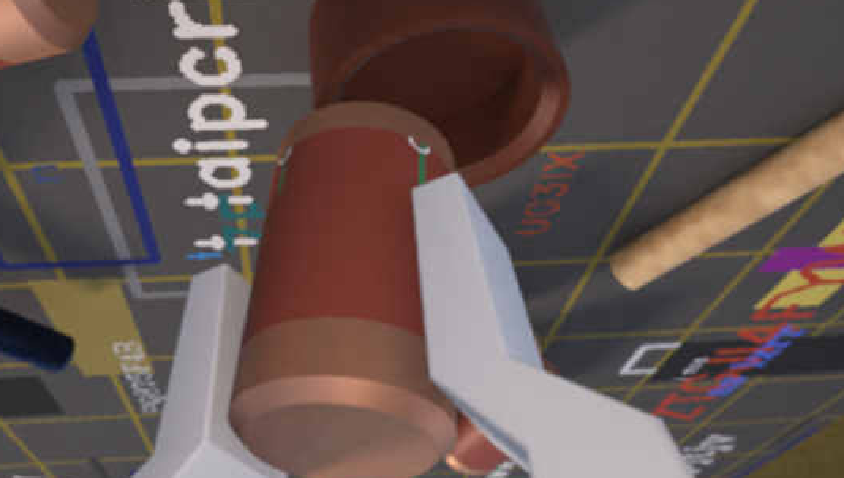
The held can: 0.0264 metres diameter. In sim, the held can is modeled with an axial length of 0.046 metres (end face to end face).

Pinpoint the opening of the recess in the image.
(441, 118)
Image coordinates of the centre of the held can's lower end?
(365, 160)
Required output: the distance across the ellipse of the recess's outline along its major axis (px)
210
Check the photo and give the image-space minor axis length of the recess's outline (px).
138
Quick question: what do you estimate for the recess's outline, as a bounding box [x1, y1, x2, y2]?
[339, 38, 544, 182]
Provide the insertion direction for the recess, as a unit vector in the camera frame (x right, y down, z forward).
[-0.07, -0.83, 0.55]
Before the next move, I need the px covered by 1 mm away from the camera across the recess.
4.5
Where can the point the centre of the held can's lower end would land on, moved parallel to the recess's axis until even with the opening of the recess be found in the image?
(363, 140)
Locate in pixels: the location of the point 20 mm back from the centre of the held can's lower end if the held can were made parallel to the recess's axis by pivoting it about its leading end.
(379, 273)
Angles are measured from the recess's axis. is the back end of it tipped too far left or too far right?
left
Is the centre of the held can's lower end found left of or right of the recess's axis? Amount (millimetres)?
12 mm left
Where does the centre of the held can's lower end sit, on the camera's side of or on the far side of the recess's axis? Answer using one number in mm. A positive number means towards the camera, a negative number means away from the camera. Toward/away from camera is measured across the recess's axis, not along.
-2
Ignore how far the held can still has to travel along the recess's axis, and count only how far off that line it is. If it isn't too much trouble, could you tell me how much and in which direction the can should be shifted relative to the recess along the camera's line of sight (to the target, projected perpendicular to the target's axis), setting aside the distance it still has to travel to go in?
2 mm toward the camera
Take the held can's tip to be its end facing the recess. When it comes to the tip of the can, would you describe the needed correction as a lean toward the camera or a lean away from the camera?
Toward
